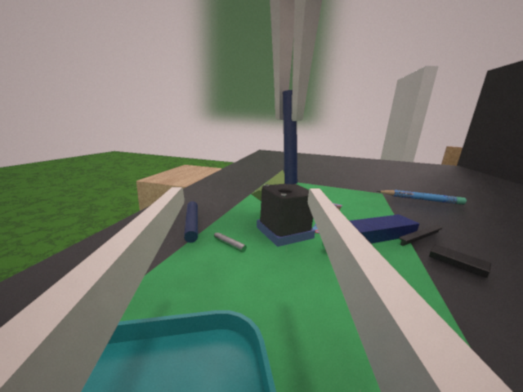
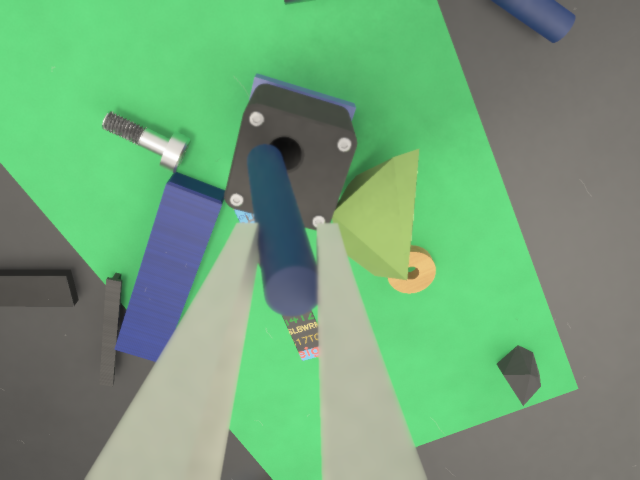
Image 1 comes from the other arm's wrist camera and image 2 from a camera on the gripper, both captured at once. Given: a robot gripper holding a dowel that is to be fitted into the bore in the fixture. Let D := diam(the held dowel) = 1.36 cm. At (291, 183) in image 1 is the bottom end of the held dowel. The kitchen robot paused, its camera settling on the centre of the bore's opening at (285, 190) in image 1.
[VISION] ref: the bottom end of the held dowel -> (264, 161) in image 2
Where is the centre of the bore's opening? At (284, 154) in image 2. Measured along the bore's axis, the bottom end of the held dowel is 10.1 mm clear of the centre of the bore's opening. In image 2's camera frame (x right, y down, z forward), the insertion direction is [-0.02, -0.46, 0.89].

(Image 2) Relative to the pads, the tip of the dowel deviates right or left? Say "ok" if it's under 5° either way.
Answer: left
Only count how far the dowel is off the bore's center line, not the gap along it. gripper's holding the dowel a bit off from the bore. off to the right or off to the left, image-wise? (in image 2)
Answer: to the left
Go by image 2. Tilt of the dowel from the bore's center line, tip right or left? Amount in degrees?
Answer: 9° left
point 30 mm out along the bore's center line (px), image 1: (287, 162)
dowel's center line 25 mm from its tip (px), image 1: (290, 158)
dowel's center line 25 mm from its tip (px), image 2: (270, 186)
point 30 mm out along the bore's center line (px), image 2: (280, 181)
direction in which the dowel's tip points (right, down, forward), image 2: [-0.17, -0.47, 0.86]
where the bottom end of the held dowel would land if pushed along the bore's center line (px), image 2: (266, 153)
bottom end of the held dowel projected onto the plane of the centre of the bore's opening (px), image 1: (290, 192)
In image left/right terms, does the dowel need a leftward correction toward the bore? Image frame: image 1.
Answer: Yes
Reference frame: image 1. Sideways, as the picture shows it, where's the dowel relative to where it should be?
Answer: Too far right
